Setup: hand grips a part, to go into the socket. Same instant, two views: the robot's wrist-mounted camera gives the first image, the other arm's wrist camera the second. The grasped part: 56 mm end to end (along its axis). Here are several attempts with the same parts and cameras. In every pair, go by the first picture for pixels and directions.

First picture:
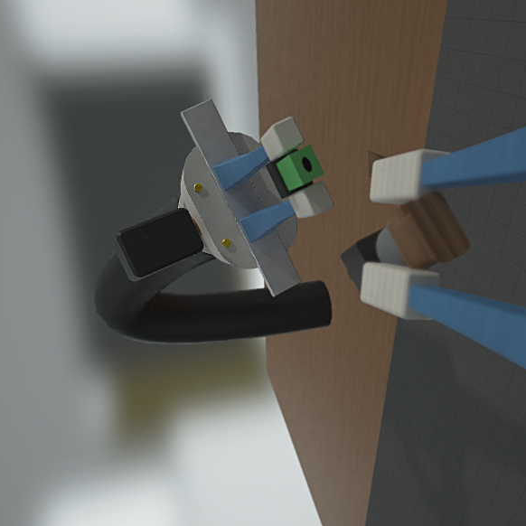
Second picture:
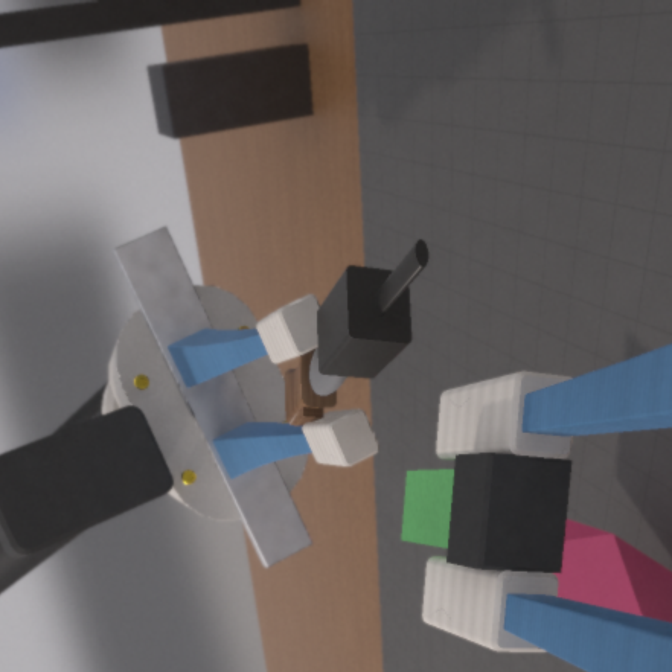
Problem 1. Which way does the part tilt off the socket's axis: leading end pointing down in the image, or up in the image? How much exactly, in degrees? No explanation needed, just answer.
13.6 deg down
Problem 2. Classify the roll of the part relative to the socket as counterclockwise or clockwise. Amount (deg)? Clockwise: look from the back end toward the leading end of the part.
1.5 deg clockwise
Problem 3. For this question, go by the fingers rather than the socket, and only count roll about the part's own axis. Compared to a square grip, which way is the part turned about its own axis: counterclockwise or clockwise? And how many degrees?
30.4 deg counterclockwise
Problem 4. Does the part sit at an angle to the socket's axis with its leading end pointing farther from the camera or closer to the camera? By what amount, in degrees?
4.9 deg farther
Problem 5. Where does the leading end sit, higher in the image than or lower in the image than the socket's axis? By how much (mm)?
34 mm lower
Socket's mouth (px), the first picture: (307, 164)
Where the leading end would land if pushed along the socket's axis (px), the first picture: (348, 274)

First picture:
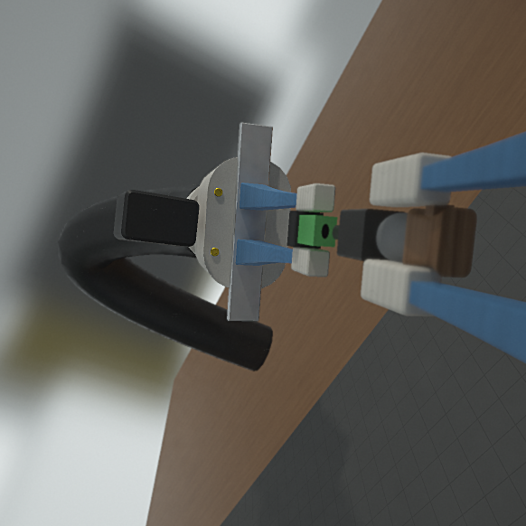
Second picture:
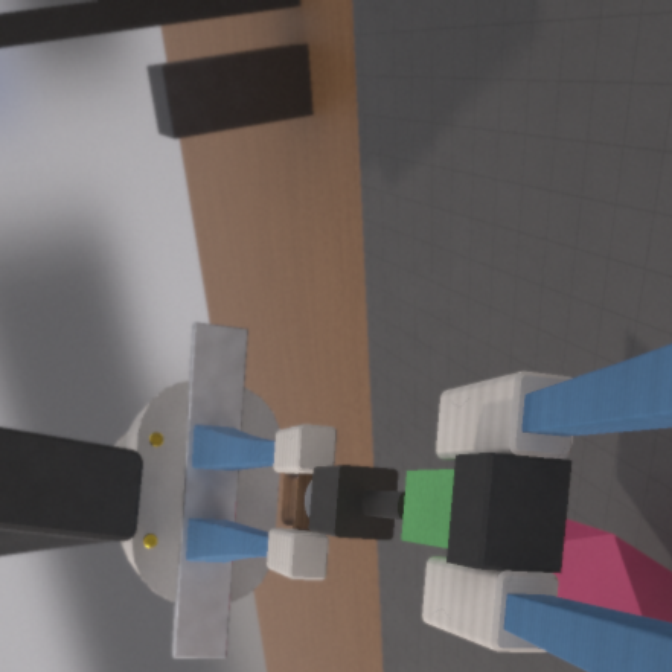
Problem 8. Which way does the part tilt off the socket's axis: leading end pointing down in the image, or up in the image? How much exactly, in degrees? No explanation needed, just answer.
0.0 deg
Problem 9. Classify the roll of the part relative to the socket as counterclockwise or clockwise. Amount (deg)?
0.0 deg
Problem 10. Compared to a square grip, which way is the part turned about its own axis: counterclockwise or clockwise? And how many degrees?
0.0 deg
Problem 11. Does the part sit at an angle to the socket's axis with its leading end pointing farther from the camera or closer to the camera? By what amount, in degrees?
0.0 deg
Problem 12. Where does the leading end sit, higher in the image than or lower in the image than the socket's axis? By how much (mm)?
0 mm
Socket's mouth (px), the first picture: (325, 231)
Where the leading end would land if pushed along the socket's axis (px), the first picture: (325, 231)
